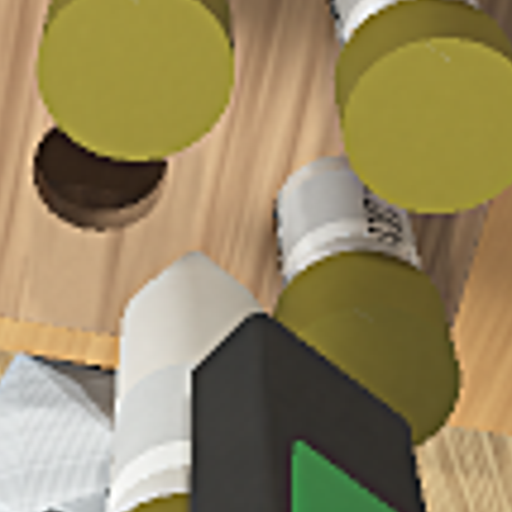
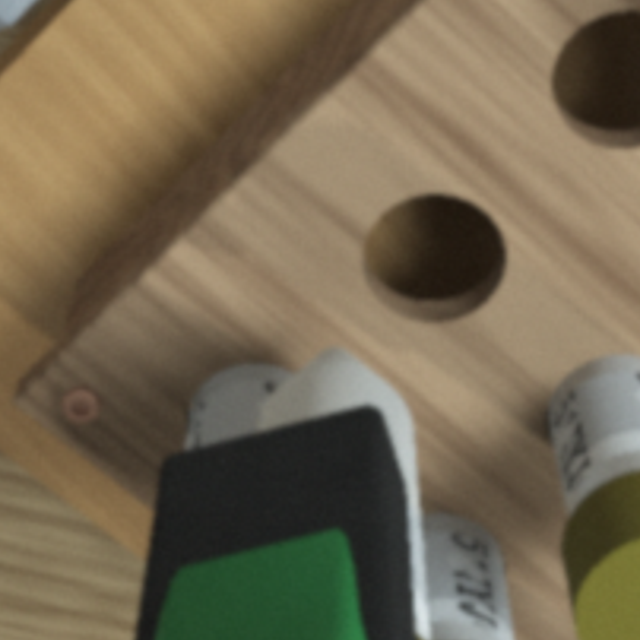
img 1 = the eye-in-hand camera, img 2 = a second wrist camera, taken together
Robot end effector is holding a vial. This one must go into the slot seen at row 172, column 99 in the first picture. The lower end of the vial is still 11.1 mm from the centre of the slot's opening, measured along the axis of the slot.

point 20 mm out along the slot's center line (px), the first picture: x=89, y=261
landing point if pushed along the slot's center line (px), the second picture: x=334, y=309
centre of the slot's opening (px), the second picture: x=434, y=259
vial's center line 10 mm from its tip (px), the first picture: x=194, y=316
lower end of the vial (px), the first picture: x=194, y=266
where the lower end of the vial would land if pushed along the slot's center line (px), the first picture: x=194, y=216
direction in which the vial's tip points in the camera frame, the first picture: [0.00, -0.35, 0.94]
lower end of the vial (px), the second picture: x=335, y=362
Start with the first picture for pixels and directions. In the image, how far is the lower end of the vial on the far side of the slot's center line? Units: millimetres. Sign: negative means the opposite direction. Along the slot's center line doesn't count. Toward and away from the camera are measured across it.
5
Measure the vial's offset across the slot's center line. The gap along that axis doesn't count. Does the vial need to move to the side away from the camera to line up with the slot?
No
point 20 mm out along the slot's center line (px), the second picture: x=445, y=356
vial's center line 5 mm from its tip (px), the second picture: x=335, y=388
